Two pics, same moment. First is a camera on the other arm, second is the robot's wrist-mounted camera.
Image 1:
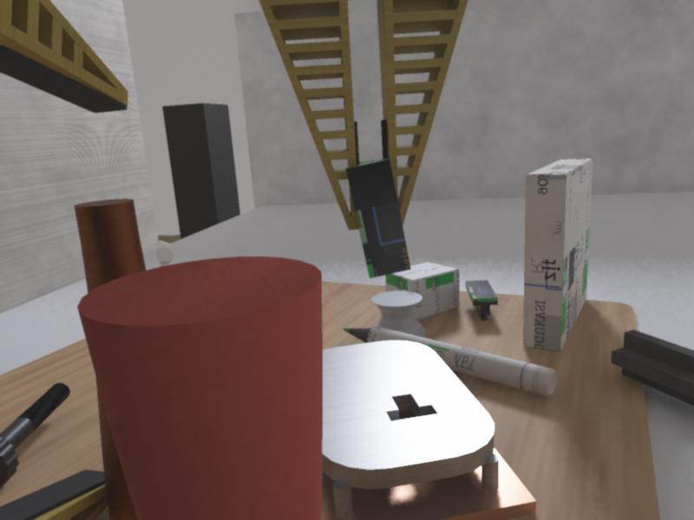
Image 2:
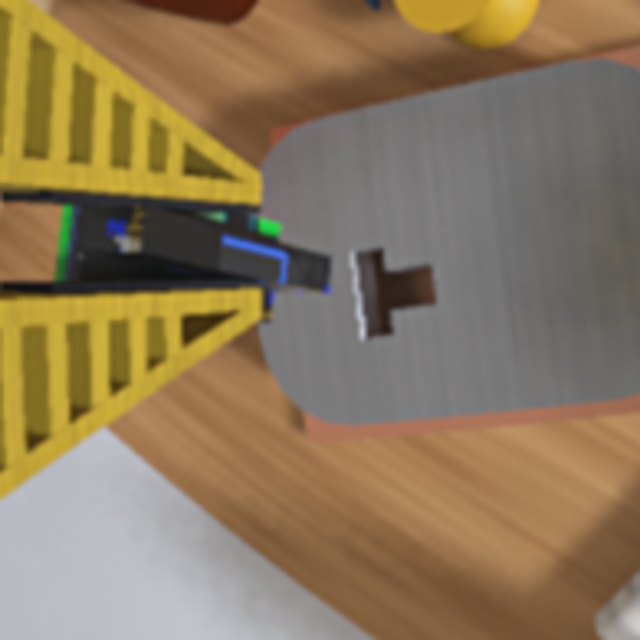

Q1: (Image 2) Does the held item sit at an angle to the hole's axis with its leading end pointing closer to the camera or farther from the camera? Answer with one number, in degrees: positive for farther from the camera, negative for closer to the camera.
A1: -0.6

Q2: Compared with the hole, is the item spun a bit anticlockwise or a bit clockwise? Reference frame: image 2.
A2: clockwise

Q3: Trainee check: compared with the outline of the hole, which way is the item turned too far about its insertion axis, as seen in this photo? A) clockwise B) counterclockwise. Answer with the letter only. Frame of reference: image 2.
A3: A

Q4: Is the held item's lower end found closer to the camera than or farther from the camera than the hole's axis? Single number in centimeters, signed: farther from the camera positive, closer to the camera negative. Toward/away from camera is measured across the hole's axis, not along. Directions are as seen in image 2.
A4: -1.05

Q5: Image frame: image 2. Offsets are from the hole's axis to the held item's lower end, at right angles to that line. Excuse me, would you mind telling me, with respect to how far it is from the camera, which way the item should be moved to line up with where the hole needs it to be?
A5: Farther from the camera
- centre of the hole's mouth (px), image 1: (407, 405)
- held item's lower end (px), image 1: (388, 268)
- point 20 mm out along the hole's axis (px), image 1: (405, 349)
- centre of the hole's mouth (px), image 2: (394, 289)
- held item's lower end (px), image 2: (289, 274)
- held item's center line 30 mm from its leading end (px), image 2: (133, 236)
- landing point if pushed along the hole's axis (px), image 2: (447, 270)
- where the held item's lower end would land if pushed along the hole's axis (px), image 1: (393, 391)
